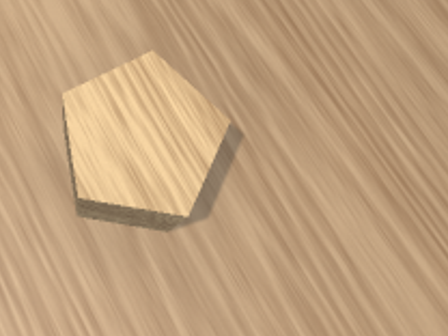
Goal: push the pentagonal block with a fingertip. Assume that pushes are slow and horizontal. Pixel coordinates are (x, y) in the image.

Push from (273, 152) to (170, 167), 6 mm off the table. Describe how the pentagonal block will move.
It slides along with almost no turn.
